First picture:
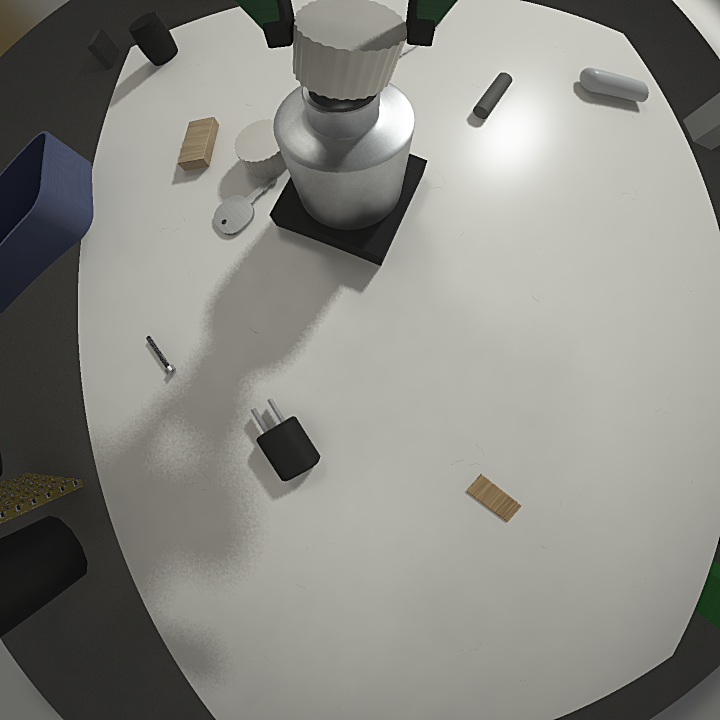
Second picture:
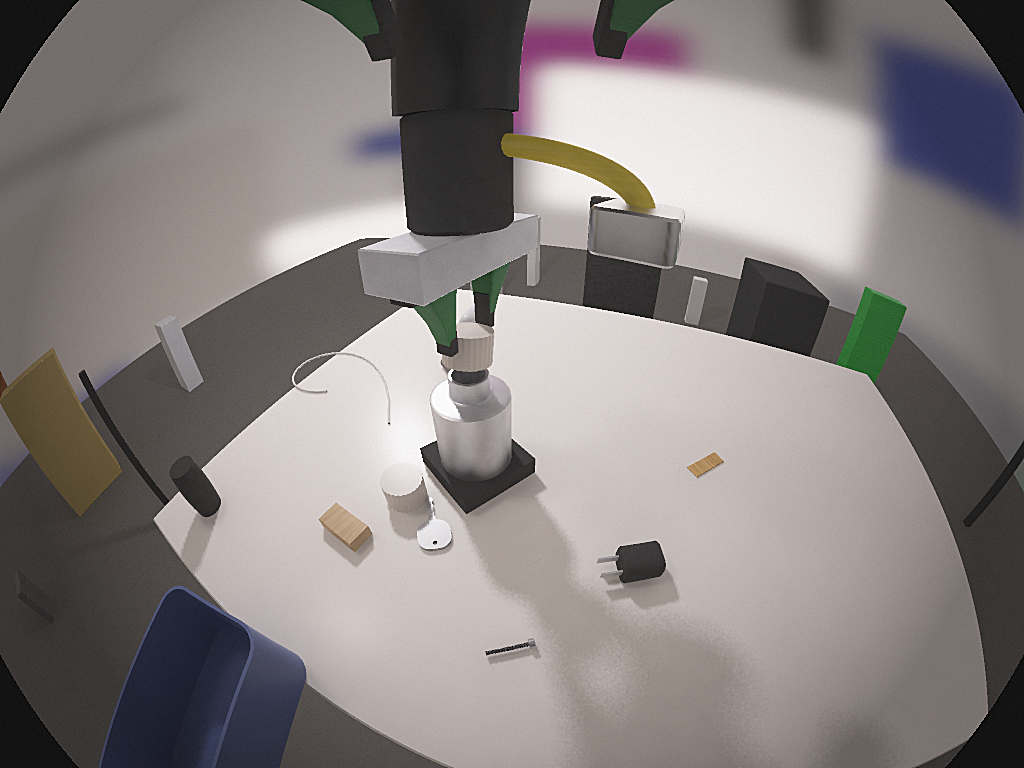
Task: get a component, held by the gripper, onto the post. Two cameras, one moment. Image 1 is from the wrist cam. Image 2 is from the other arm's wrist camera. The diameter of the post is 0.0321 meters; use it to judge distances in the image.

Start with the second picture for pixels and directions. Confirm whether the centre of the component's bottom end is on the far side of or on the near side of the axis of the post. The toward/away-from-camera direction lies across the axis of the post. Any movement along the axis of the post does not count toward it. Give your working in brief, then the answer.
The second picture: leading end at (467, 361), post at (468, 373)
The first picture: leading end at (342, 67), post at (340, 86)
Let g be the gap along the axis, d the offset away from the second picture's camera, and s the offset to the right in the second picture
s ≈ 0.0 mm
In the second picture it looks 9.5 mm out along the axis: 0.83 g + 0.55 d = 9.5
In the first picture it looks 1.4 mm across the axis (right is positive): 0.86 d + 0.51 s = 1.4
Solving: g = 10.4 mm, d = 1.6 mm
So: Far side

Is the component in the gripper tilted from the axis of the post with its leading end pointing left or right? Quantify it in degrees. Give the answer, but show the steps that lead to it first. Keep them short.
Leading end at (467, 361)
20 mm back along its center line: (468, 335)
If it were straight, that would be at (465, 337)
The difference has a component of 3.0 px right
At about 1.39 px/mm, that's 3.0 / 1.39 = 2.2 mm
Its tail end leans asin(2.2 / 20) = 6° that way, so its leading end points left
So: Left, 6°

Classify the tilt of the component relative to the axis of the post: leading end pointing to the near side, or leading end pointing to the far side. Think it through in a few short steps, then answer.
Leading end at (467, 361)
20 mm back along its center line: (468, 335)
If it were straight, that would be at (465, 337)
The difference has a component of 1.9 px to the far side
At about 0.65 px/mm, that's 1.9 / 0.65 = 2.9 mm
Its tail end leans asin(2.9 / 20) = 8° that way, so its leading end points to the near side
So: Near side
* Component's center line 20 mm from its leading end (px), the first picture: (350, 29)
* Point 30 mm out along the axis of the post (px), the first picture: (335, 31)
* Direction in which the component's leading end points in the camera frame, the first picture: [-0.18, 0.00, 0.98]
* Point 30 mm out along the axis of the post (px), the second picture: (465, 338)
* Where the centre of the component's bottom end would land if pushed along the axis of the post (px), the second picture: (468, 372)
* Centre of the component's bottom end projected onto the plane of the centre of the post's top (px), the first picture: (344, 85)

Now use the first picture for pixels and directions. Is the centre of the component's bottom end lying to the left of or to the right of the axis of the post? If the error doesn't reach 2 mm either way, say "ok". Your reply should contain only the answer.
ok

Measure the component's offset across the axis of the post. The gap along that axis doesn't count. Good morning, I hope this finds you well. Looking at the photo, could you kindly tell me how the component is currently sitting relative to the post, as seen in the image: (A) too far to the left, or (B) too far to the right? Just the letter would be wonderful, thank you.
B

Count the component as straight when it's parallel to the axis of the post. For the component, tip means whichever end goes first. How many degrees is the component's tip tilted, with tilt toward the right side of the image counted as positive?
-10°

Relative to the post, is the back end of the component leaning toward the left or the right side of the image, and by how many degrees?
Toward the right side, 10 degrees
